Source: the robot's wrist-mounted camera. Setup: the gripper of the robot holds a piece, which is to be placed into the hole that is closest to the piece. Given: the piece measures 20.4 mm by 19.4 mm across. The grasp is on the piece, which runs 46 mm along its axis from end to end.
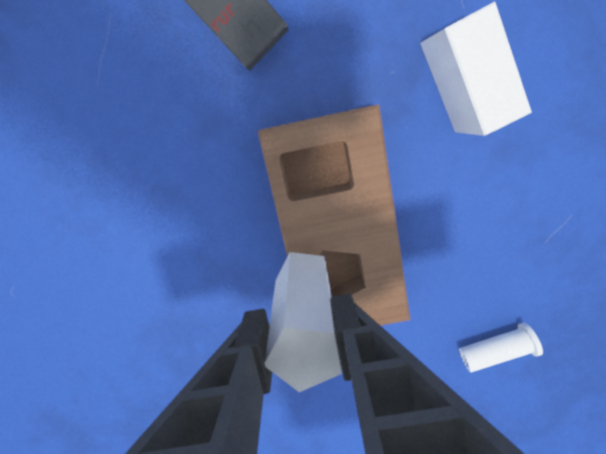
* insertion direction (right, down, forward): [0.00, -0.28, 0.96]
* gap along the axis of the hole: 0.007 m
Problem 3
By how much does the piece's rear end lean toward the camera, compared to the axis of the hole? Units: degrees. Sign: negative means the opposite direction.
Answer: -2
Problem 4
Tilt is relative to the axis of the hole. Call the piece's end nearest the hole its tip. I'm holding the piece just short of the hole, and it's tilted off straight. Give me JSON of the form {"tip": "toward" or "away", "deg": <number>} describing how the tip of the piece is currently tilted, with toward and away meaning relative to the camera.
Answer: {"tip": "toward", "deg": 2}
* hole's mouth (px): (337, 276)
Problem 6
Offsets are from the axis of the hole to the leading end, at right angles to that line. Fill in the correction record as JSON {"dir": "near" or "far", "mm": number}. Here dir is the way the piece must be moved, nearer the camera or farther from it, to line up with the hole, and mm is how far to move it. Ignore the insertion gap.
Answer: {"dir": "far", "mm": 5}
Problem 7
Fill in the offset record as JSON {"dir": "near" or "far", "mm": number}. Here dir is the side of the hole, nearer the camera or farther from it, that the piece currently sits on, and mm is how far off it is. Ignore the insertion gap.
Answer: {"dir": "near", "mm": 5}
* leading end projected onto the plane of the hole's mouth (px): (303, 267)
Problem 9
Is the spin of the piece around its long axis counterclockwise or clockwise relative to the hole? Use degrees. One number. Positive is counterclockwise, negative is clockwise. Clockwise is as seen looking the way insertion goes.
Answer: -1
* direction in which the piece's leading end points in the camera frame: [0.00, -0.32, 0.95]
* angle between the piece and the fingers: 3°
